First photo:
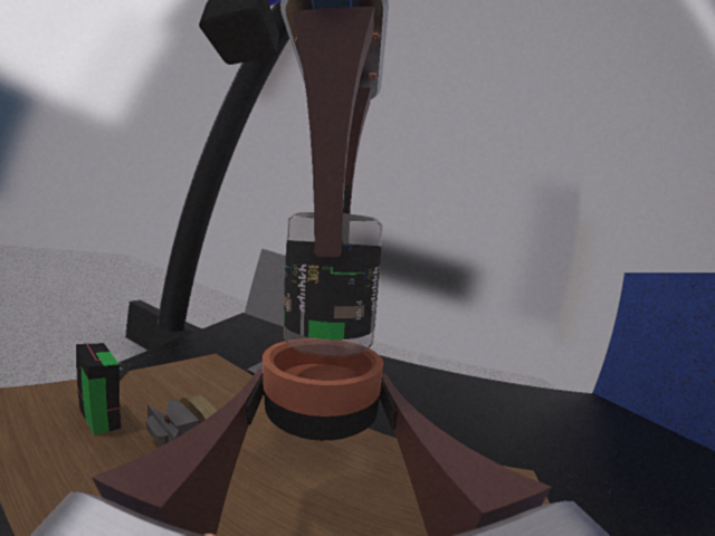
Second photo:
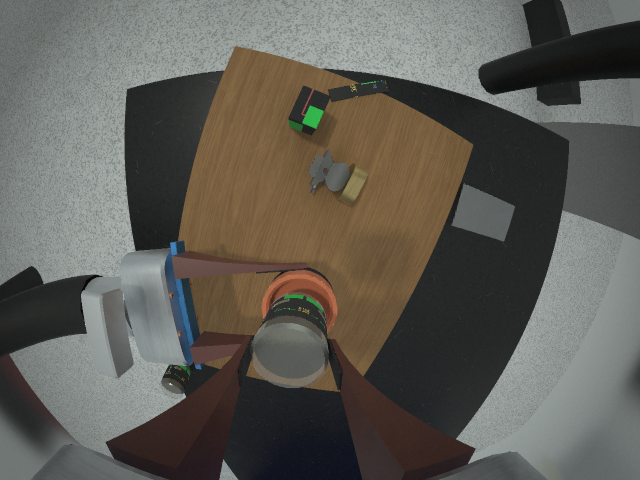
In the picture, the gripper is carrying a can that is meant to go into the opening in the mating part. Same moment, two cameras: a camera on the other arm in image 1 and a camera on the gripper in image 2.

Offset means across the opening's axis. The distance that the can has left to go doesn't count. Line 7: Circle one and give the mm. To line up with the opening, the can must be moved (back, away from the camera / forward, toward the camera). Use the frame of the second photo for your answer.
Forward, toward the camera, 2.5 mm

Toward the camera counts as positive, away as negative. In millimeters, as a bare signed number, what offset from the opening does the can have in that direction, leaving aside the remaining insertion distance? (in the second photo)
-2.5

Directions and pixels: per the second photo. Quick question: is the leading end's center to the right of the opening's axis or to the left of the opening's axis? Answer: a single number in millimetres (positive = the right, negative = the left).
-0.9

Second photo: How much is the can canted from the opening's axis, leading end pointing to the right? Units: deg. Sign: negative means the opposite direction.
+2

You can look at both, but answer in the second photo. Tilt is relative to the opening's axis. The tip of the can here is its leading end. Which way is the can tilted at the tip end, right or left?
Right
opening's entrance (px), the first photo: [322, 356]
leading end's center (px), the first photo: [328, 341]
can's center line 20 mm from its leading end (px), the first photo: [330, 299]
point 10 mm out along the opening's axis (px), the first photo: [323, 336]
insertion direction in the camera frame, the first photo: [-0.07, 1.00, 0.06]
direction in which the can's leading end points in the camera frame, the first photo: [-0.07, 0.99, 0.09]
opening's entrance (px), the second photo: [299, 311]
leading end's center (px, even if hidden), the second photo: [297, 318]
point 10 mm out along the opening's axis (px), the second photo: [298, 316]
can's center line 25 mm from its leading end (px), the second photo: [293, 333]
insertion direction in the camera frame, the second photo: [-0.03, -0.09, 1.00]
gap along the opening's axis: 8.3 mm
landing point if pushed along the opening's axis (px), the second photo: [297, 313]
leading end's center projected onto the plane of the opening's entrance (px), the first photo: [327, 358]
